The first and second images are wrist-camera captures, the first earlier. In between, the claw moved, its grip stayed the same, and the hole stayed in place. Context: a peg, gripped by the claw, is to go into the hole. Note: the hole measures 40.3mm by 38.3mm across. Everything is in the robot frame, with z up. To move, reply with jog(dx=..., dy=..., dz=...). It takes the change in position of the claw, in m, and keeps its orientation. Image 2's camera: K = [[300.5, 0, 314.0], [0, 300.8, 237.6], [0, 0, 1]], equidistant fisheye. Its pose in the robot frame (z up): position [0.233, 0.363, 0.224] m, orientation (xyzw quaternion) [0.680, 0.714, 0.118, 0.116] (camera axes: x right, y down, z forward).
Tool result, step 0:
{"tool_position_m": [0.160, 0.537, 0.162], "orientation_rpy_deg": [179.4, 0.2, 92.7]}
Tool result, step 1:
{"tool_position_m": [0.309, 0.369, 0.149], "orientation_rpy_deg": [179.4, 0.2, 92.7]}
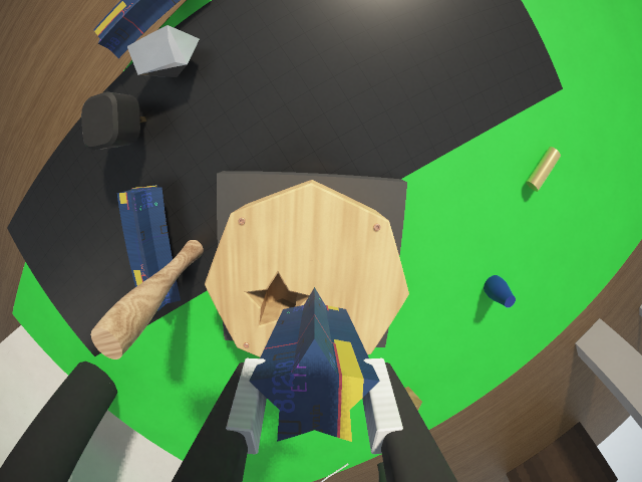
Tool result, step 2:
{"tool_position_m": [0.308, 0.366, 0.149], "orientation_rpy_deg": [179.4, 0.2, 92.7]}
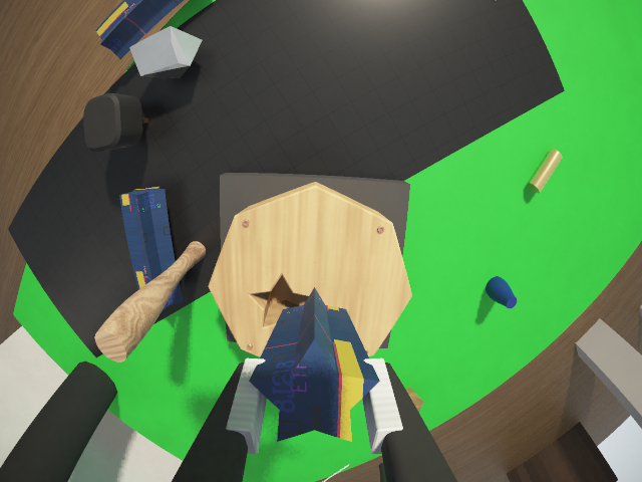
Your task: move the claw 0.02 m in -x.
jog(dx=-0.020, dy=0.000, dz=0.000)
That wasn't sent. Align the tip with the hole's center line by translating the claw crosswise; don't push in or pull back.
jog(dx=-0.002, dy=-0.021, dz=0.000)
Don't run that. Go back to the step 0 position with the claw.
jog(dx=-0.148, dy=0.171, dz=0.013)
